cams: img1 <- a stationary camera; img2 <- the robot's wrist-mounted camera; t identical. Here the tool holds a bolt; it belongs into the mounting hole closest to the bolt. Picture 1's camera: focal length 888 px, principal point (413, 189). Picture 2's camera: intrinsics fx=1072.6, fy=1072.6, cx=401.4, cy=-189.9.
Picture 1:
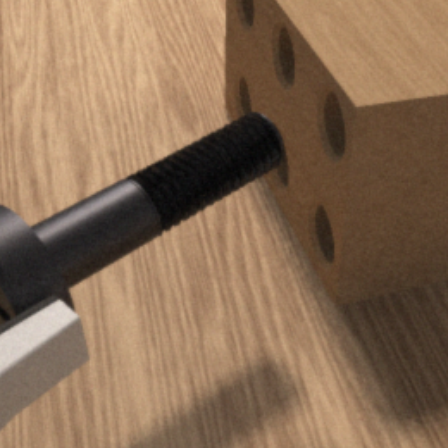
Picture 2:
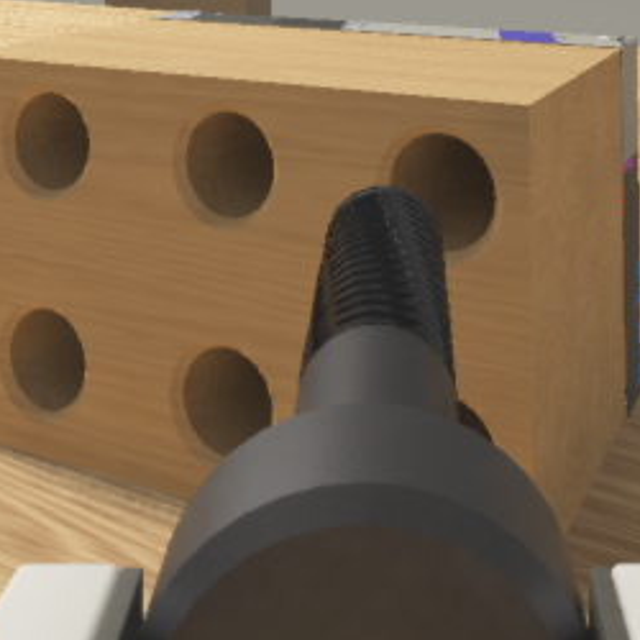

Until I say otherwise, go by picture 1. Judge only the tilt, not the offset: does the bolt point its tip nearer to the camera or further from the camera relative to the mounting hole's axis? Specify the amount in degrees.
further, 18 deg
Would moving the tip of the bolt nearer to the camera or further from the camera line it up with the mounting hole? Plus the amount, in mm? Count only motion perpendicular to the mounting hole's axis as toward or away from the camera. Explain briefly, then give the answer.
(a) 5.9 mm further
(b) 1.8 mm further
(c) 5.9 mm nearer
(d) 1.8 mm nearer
Picture 1: tip at (265, 138), mounting hole at (330, 124)
Picture 2: tip at (383, 242), mounting hole at (437, 194)
Let g be the gap along the axis, d the offset away from picture 1's camera, and s the offset downward in picture 1
s ≈ 1.4 mm
In picture 1 it looks 21.2 mm out along the axis: 0.94 g + 0.35 d = 21.2
In picture 2 it looks 11.7 mm out along the axis: 0.46 g + 0.89 d + 0.02 s = 11.7
Solving: g = 21.9 mm, d = 1.8 mm
Answer: d
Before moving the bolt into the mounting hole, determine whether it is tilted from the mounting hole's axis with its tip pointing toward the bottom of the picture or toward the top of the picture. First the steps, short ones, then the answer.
Tip at (265, 138)
50 mm back along its center line: (135, 210)
If it were straight, that would be at (103, 163)
The difference has a component of 50.5 px toward the bottom of the picture
At about 3.43 px/mm, that's 50.5 / 3.43 = 14.7 mm
Its rear end leans asin(14.7 / 50) = 17° that way, so its tip points toward the top of the picture
Answer: up
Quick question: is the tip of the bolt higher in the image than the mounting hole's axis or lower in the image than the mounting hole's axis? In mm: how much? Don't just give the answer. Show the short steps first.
Tip at (265, 138), mounting hole at (330, 124)
Gap along the axis ≈ 22.0 mm
Pushed straight in, it lands at (329, 129)
Its miss has a component of 4.3 px toward the bottom of the picture
Scale that way ≈ 3.03 px/mm
Offset = 4.3 / 3.03 = 1.4 mm
Answer: lower, 1.4 mm
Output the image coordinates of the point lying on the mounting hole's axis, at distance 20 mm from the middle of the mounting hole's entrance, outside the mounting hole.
(272, 133)
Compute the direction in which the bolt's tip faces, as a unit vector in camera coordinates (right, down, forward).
[0.64, -0.45, 0.63]
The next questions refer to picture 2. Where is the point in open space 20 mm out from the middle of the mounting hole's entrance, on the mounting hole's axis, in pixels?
(391, 226)
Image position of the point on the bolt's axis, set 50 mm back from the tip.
(376, 409)
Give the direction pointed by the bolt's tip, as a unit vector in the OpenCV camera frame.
[0.00, 0.00, 1.00]
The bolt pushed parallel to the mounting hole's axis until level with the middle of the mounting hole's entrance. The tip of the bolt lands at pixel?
(434, 205)
